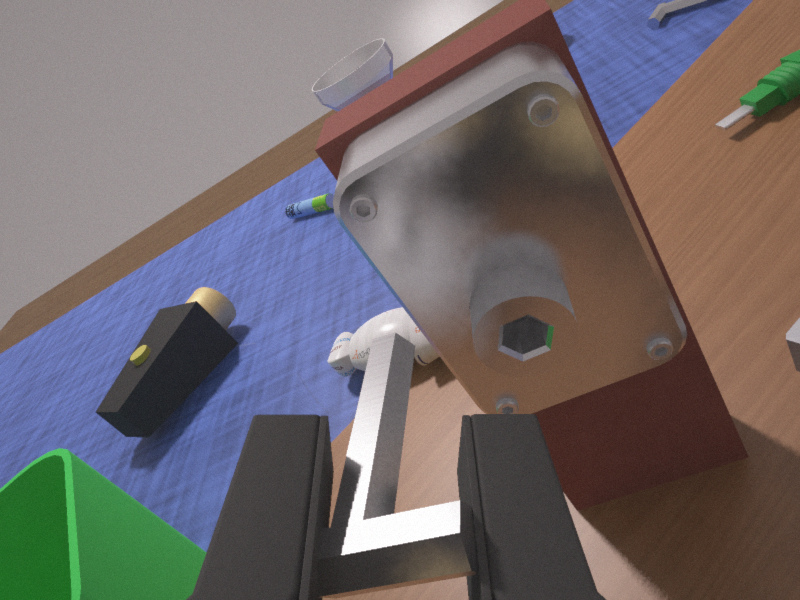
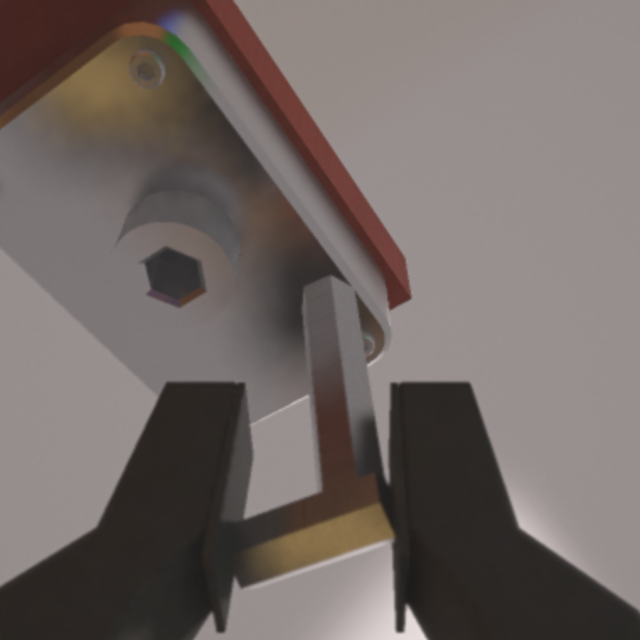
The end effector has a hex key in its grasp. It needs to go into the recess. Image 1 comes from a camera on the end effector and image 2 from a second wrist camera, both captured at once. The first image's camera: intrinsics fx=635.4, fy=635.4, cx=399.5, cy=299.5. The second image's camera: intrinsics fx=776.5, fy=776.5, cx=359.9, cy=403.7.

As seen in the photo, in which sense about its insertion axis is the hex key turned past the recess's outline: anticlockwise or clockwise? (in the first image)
clockwise

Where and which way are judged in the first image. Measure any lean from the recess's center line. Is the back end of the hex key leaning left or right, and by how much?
Left, 3°

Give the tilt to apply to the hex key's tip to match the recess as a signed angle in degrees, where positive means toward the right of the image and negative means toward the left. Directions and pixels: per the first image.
-3°

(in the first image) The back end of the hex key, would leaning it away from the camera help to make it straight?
Yes

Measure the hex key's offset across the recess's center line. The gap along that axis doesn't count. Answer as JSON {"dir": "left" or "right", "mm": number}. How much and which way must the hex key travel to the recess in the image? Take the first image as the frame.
{"dir": "right", "mm": 21}

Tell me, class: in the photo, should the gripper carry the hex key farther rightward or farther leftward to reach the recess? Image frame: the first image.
It should carry it farther rightward.

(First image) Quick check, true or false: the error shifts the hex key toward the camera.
True

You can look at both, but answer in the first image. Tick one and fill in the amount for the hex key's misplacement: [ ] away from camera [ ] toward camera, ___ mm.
Toward camera, 3 mm

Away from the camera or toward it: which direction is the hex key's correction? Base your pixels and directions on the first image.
Away from the camera.
